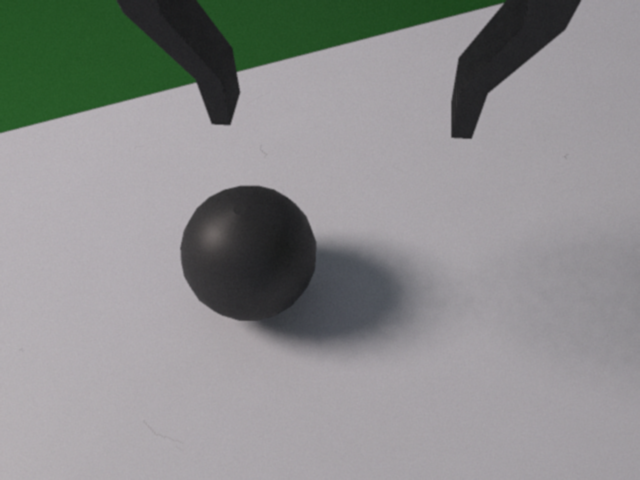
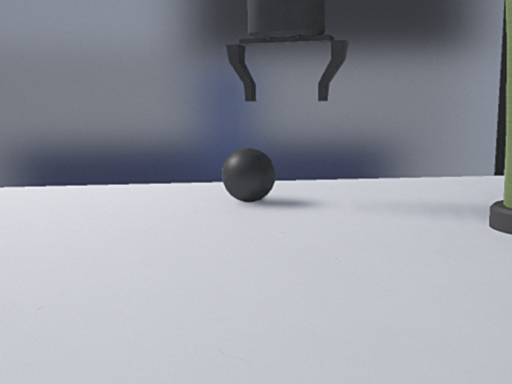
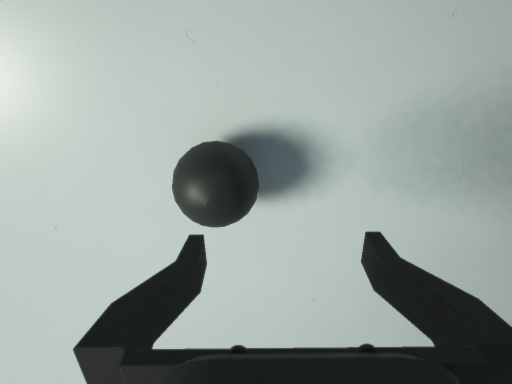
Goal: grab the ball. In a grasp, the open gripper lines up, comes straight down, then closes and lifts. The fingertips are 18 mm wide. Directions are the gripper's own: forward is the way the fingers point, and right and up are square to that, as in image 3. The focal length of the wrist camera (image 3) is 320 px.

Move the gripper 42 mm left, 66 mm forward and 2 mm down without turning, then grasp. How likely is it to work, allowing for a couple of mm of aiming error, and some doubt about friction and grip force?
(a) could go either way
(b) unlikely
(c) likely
a

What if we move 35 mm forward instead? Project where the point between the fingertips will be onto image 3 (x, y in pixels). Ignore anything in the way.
(279, 211)

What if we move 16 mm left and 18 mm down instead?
(251, 278)

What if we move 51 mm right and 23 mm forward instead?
(376, 220)

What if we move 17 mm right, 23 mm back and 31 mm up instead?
(335, 217)
